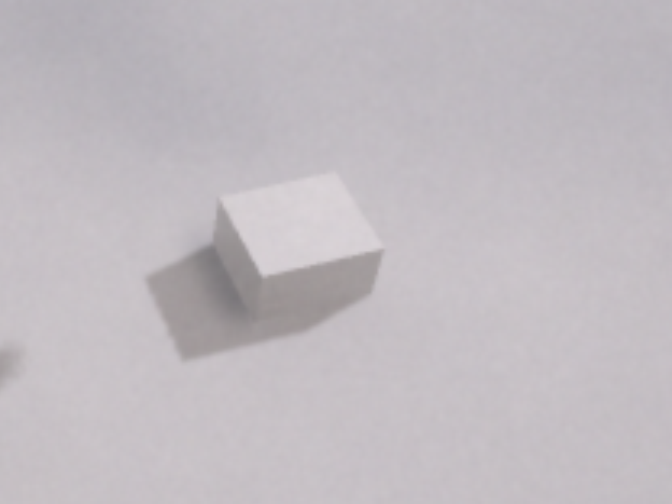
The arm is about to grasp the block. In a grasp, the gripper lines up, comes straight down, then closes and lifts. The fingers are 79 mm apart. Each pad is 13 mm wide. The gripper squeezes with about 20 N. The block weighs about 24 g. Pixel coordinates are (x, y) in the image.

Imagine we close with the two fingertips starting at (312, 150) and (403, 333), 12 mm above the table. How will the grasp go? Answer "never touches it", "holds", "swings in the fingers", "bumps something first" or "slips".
holds
